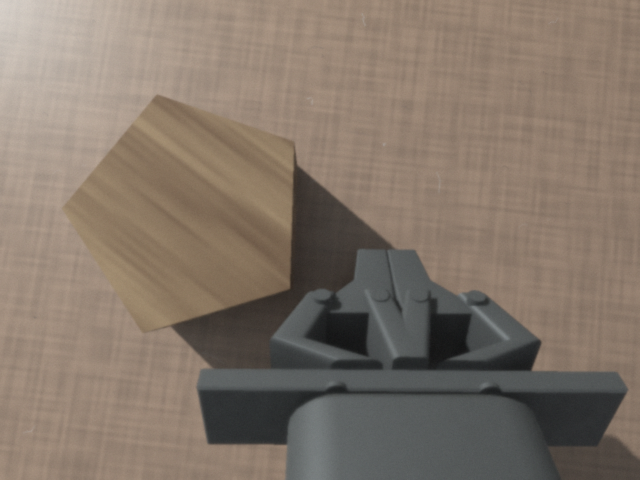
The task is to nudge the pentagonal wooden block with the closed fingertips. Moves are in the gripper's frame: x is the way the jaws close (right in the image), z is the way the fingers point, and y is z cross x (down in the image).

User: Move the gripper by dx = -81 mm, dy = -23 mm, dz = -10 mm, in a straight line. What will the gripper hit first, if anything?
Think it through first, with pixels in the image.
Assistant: Path of the gripper's tip: (383, 278) to (102, 234)
Height above the table: 11 mm to 34 mm
After 18 mm, a finger hits the pentagonal wooden block at (288, 288).
Answer: The pentagonal wooden block

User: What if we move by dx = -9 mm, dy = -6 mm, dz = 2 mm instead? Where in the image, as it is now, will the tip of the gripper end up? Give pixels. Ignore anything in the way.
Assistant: (356, 260)
